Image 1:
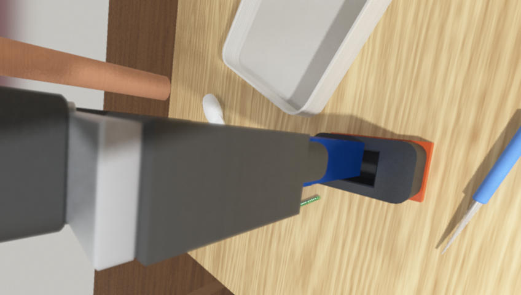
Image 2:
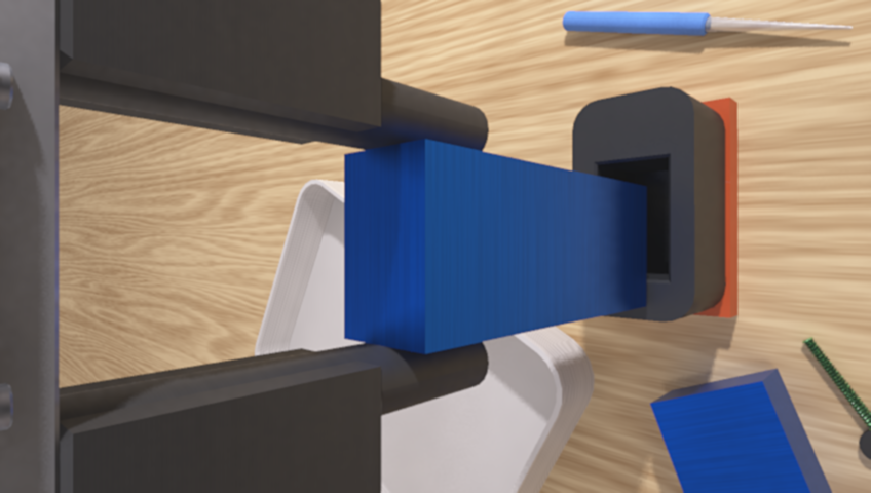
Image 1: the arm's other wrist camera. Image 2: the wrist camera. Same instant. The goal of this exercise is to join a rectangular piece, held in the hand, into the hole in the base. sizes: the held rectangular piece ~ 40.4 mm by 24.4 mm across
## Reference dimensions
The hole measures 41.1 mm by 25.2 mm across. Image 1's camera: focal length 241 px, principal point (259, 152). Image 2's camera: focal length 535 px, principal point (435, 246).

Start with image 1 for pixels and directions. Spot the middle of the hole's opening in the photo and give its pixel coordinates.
(347, 164)
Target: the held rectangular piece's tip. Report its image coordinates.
(336, 154)
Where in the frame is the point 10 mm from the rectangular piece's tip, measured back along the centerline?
(330, 154)
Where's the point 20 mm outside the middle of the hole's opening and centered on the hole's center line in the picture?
(335, 165)
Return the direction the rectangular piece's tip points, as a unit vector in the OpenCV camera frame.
[0.68, 0.00, 0.74]
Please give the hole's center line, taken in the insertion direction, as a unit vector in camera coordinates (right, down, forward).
[0.68, 0.00, 0.73]
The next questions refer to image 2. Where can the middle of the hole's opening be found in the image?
(630, 220)
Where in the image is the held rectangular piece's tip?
(611, 246)
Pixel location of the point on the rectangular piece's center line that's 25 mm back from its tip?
(577, 246)
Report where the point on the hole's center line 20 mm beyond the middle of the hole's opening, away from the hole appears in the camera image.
(604, 218)
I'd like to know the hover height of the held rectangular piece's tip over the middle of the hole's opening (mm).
2.2
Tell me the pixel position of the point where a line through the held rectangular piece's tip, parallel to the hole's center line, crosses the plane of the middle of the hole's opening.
(614, 246)
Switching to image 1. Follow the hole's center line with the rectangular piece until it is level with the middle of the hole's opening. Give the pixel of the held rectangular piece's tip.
(337, 154)
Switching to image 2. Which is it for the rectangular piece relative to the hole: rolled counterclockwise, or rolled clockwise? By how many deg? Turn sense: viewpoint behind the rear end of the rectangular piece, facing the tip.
0.0°
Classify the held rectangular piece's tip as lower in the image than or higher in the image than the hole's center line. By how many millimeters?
9.4 mm lower
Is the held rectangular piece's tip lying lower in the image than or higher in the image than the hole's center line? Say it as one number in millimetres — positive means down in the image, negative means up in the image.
9.4
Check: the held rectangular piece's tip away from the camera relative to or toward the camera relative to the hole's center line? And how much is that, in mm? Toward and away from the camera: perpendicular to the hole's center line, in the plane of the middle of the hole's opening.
5.4 mm away
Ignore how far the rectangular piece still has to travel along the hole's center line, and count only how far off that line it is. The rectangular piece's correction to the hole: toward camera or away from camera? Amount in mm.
Toward camera, 5.4 mm.
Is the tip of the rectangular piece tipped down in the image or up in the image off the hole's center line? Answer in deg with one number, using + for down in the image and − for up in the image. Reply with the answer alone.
0.5
